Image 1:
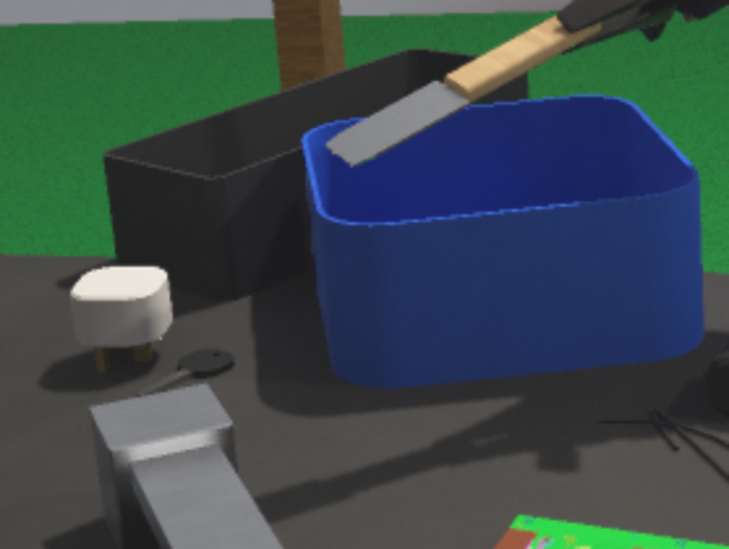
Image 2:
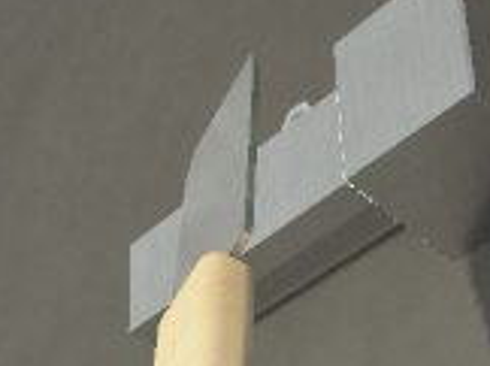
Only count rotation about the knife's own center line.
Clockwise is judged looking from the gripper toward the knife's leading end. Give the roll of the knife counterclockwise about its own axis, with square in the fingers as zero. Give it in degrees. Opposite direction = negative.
-31
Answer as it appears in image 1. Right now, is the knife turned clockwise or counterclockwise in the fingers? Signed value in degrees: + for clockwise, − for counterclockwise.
-31
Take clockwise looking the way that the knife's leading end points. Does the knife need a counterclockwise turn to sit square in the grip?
Yes
